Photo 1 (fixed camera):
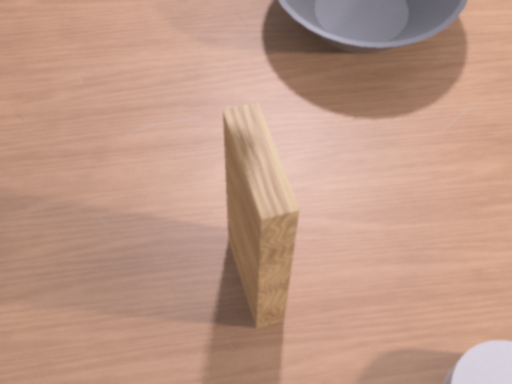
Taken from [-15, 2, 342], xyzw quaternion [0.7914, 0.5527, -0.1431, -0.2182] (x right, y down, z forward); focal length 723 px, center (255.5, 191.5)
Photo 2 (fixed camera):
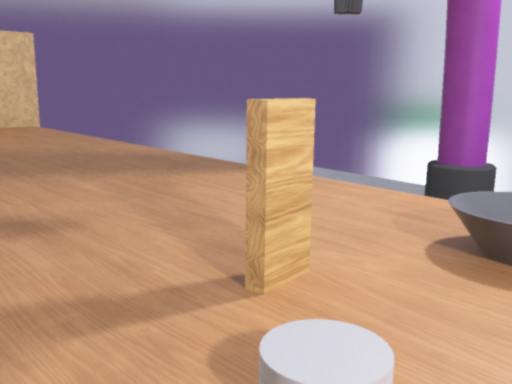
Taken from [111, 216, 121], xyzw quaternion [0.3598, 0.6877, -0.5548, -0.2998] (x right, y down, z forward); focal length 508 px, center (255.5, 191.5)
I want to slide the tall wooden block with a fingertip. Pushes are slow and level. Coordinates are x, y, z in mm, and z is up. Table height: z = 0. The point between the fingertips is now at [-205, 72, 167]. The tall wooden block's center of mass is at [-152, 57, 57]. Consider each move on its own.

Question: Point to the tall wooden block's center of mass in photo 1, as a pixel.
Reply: [257, 227]

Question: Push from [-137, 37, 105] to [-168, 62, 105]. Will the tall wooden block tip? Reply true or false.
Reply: true

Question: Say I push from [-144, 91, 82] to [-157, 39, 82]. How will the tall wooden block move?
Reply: It starts to tip over.
